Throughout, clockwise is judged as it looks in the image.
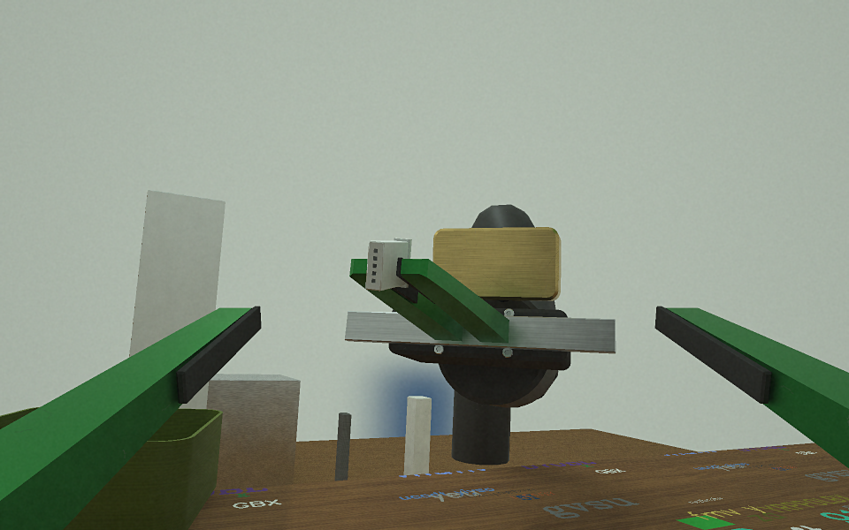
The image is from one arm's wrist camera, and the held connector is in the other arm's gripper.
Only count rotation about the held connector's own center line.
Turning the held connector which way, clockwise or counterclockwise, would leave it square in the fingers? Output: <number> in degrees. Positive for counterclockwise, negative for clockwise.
5.2
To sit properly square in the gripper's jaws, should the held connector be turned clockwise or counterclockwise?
counterclockwise
